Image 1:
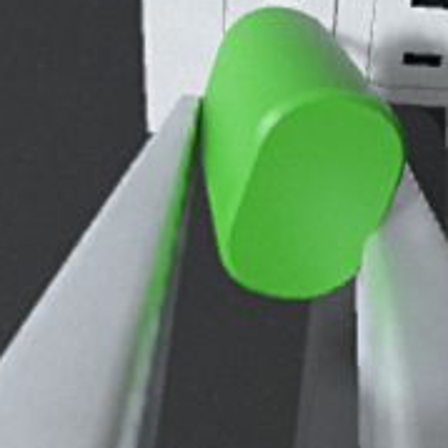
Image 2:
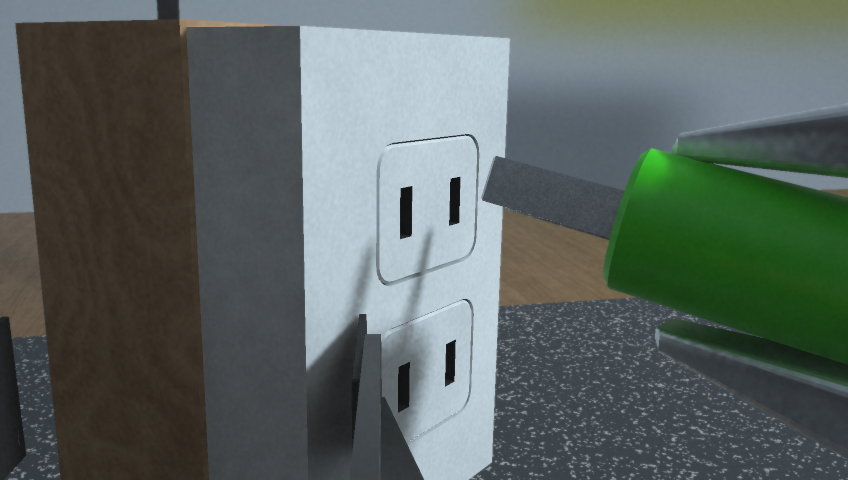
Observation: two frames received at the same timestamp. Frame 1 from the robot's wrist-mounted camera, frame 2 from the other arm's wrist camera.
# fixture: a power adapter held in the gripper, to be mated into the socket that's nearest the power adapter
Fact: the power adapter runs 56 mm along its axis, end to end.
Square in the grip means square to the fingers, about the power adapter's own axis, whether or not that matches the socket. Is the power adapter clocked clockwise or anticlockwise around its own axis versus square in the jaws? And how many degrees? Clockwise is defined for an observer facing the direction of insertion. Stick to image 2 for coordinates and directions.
15.6° clockwise
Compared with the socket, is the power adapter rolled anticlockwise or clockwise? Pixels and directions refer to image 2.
clockwise
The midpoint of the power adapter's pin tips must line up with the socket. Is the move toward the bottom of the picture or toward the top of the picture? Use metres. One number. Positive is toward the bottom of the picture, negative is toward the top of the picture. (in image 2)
+0.0048
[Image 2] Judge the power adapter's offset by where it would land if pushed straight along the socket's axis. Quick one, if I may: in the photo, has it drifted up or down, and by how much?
Up, 4.8 mm
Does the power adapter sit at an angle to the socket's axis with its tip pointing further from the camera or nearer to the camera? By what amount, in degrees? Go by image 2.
14.4° nearer
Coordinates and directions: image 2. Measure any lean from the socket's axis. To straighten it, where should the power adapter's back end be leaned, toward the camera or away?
It should be leaned toward the camera.
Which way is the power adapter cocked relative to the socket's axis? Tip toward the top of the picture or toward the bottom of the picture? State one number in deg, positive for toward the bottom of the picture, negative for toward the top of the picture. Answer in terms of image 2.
-7.9
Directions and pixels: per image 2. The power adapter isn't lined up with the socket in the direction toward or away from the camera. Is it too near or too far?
Too near
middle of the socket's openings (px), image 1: (279, 22)
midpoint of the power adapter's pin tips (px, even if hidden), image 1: (249, 53)
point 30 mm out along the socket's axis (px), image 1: (274, 111)
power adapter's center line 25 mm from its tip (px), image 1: (272, 105)
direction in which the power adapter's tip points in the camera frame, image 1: [-0.14, -0.33, 0.93]
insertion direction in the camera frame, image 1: [0.05, -0.53, 0.85]
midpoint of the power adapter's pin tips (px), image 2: (499, 183)
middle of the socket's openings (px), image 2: (431, 206)
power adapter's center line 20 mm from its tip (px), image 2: (636, 222)
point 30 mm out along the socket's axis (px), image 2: (613, 235)
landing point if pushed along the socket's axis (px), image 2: (432, 175)
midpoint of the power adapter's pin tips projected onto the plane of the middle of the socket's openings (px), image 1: (253, 21)
